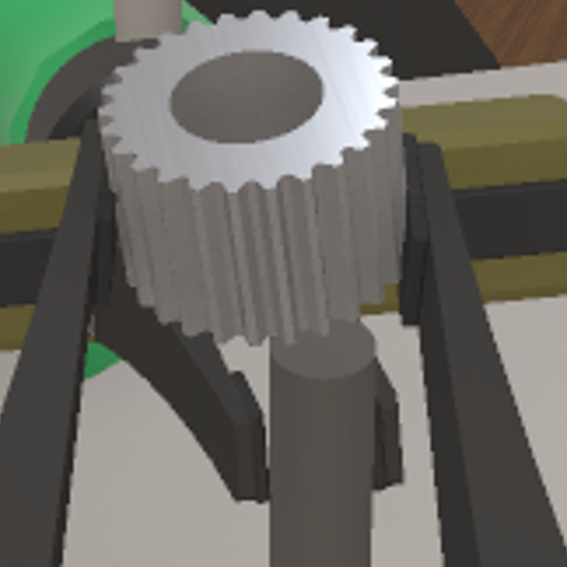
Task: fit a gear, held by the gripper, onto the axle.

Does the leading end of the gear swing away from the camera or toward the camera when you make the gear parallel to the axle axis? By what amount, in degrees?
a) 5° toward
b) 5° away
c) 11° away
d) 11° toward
a
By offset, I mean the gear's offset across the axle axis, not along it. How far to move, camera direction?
7.4 mm away from the camera.
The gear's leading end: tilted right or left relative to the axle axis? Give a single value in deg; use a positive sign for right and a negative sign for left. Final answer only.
6
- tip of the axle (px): [322, 344]
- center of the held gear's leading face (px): [267, 247]
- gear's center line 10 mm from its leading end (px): [255, 165]
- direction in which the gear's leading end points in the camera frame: [0.14, 0.82, 0.55]
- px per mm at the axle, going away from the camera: 6.2
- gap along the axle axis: 17.3 mm
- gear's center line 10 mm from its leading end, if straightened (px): [266, 159]
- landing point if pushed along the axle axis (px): [267, 390]
